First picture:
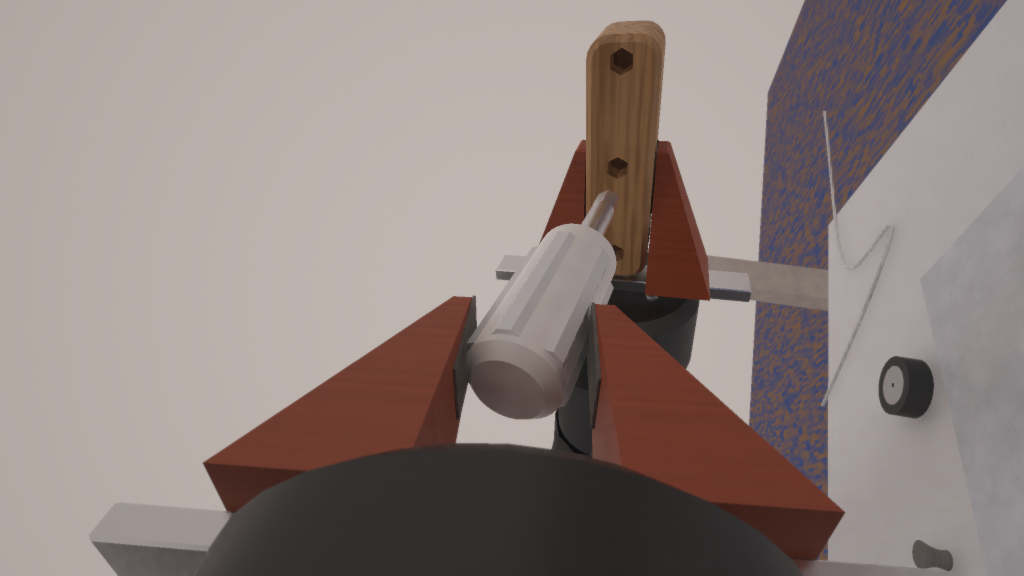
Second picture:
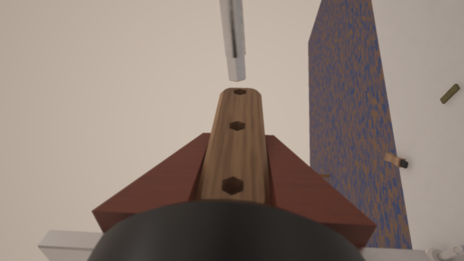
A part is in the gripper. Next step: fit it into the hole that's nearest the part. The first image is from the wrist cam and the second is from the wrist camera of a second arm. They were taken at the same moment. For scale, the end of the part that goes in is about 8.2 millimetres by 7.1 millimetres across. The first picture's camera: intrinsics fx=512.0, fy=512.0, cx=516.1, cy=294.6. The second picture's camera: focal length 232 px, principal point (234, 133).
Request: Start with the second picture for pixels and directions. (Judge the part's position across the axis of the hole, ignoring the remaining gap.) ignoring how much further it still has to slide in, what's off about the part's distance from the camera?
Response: it's too close

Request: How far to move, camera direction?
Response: 2 mm away from the camera.

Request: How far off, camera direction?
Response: 2 mm too close to the camera.

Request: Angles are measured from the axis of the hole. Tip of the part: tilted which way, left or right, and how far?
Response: 6° to the right
